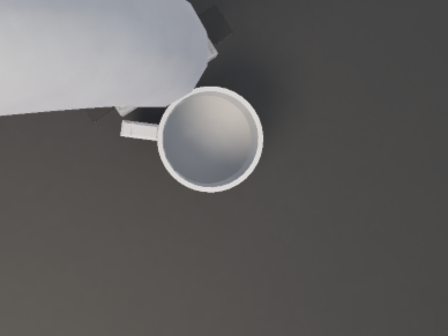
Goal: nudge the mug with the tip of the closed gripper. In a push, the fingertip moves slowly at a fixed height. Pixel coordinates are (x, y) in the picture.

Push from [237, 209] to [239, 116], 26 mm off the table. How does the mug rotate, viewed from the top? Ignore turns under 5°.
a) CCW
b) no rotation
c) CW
a
